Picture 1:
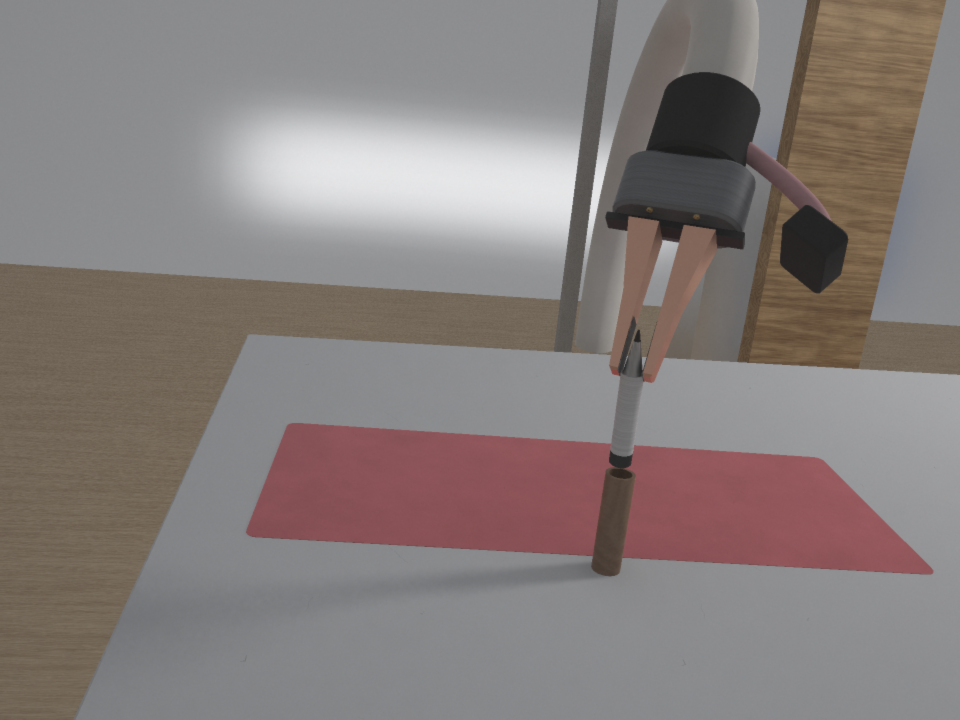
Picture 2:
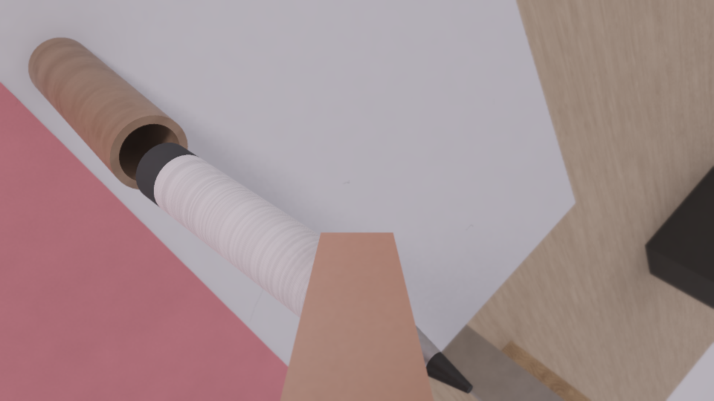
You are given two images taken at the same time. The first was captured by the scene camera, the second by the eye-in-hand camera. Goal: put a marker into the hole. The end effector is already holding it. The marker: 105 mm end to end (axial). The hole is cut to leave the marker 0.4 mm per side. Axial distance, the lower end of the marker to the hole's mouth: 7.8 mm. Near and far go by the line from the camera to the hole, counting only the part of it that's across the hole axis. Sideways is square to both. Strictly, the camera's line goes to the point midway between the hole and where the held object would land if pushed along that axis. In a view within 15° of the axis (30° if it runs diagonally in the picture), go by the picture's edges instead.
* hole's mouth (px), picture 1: x=620, y=473
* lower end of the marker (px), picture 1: x=619, y=463
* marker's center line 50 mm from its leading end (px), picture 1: x=628, y=402
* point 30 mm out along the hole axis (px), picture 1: x=626, y=436
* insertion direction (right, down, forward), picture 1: [-0.09, 0.95, 0.31]
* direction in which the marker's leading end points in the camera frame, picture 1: [-0.06, 0.92, 0.40]
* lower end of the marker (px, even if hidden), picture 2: x=162, y=170
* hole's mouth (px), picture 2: x=150, y=153
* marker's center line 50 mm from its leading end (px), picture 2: x=275, y=250
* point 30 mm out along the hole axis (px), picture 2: x=198, y=199
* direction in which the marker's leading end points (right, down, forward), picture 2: [-0.68, -0.39, 0.62]
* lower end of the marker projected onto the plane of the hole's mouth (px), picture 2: x=151, y=159
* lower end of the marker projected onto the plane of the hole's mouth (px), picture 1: x=618, y=472
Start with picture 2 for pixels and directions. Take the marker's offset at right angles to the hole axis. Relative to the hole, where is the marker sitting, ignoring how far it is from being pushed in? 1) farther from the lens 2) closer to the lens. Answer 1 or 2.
1
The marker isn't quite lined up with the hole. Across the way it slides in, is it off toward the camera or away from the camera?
away
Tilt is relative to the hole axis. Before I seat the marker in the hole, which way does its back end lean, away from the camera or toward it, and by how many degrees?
Away from the camera, by 2.6 degrees.
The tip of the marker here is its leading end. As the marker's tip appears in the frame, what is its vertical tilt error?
Tip tilted down
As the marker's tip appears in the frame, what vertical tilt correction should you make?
Tip tilted up
